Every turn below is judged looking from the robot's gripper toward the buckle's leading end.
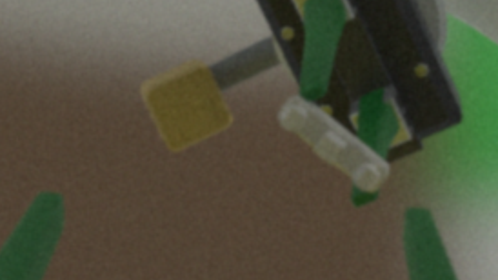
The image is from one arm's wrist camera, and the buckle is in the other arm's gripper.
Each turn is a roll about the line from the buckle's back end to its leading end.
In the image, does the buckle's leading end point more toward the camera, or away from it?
Toward
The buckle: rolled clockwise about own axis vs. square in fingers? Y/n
Yes
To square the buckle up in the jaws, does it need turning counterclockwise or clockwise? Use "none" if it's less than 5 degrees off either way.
Counterclockwise
